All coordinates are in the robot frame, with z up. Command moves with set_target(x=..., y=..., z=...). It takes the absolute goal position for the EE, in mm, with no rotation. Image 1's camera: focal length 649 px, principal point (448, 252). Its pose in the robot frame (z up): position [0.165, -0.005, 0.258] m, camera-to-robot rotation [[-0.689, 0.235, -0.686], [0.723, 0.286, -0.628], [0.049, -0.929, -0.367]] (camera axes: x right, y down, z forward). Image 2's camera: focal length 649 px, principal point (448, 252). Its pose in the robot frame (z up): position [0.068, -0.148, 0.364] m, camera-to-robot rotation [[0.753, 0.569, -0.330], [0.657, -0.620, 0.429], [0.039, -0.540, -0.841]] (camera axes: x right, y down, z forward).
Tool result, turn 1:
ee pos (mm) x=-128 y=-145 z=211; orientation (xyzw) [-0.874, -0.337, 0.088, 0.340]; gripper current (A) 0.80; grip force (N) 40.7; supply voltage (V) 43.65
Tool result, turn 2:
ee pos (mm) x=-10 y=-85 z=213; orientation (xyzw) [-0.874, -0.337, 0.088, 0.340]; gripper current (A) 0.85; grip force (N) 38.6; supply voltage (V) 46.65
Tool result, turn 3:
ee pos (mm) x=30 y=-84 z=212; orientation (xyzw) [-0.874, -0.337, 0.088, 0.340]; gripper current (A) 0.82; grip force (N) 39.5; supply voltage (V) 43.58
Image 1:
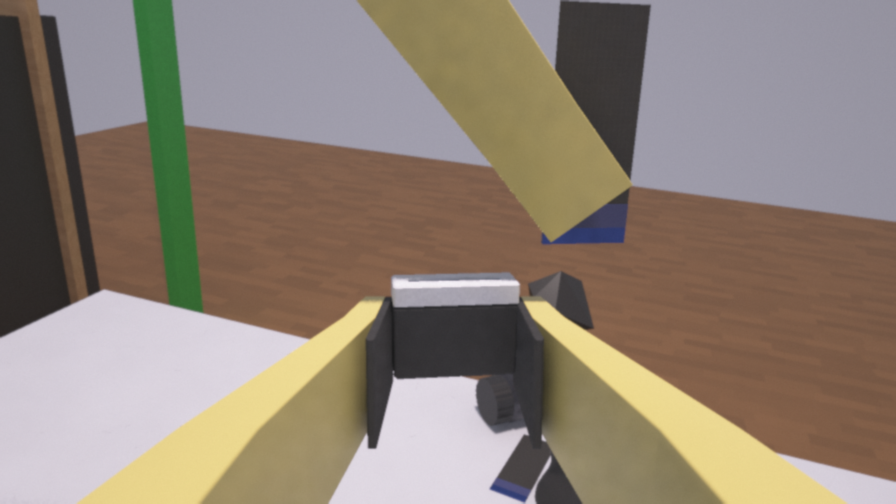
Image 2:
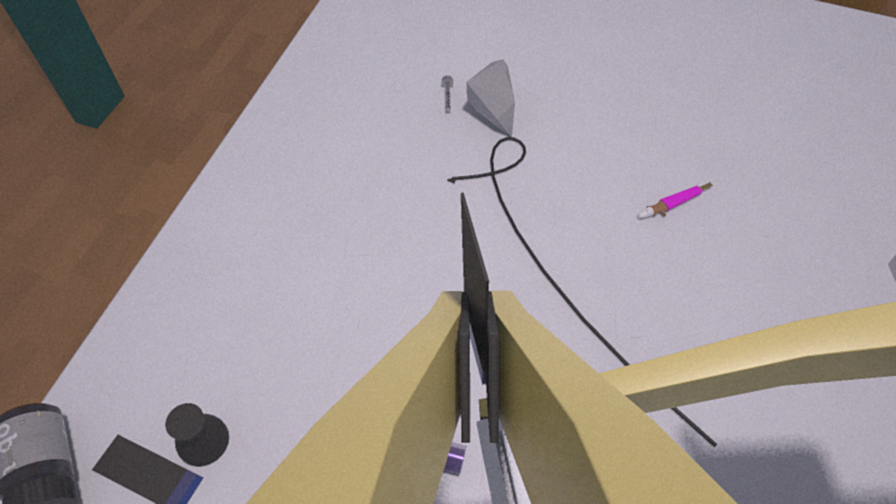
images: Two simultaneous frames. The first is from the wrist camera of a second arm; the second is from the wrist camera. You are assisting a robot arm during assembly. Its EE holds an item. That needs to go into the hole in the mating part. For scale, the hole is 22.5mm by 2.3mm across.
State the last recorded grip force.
39.5 N
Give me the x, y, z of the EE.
x=30 y=-84 z=212
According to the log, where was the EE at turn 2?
x=-10 y=-85 z=213
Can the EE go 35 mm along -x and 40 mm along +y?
set_target(x=-5, y=-44, z=212)
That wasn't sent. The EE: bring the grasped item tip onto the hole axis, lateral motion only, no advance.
set_target(x=56, y=-103, z=212)
